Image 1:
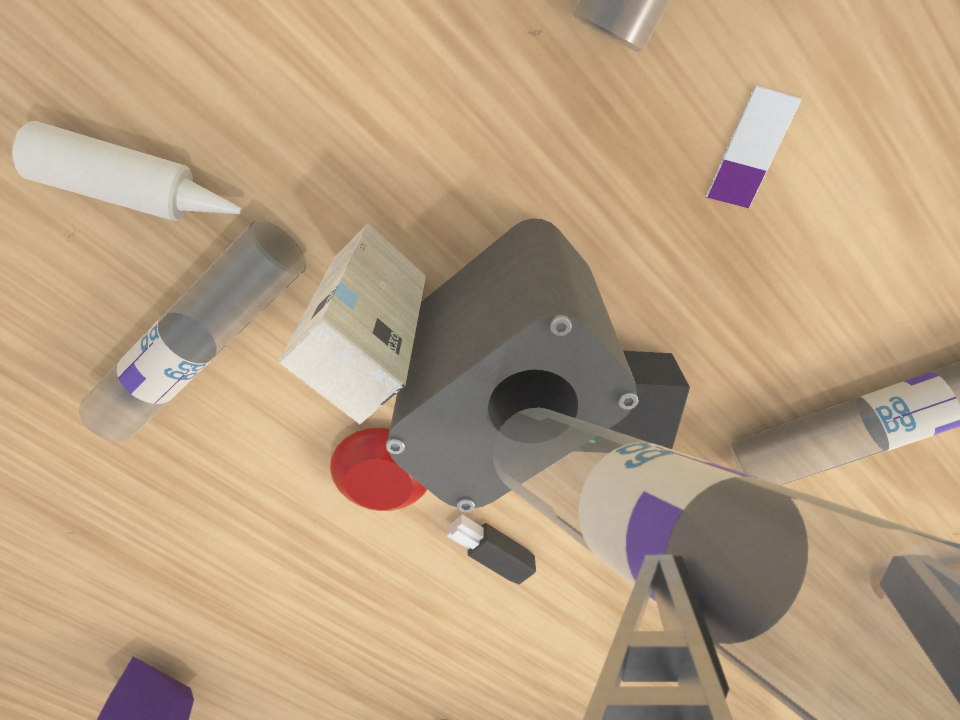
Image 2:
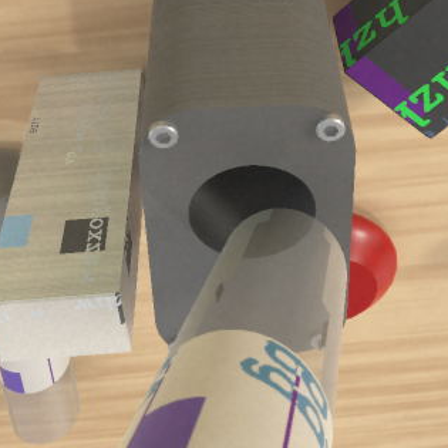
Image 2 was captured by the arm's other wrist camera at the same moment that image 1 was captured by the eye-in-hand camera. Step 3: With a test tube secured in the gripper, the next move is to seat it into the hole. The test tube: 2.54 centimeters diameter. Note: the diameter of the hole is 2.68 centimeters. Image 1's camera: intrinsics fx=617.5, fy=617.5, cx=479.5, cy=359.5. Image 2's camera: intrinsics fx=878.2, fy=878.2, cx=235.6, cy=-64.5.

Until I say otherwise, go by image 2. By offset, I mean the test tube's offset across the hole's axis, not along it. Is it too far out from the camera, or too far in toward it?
Too far out from the camera, 6 mm.
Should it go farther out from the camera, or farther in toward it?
Farther in toward the camera, 6 mm.
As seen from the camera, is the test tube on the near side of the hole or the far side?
far
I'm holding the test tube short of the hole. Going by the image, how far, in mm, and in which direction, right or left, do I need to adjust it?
5 mm, left
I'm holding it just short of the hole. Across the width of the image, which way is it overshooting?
To the right.
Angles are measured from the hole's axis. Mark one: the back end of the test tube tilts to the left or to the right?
left
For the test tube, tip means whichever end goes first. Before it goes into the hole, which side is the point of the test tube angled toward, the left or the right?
It's angled toward the right.
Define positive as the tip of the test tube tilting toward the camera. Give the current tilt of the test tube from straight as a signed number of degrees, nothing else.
-31
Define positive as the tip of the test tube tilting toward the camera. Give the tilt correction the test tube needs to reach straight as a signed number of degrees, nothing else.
31
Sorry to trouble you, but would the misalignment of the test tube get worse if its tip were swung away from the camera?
Yes
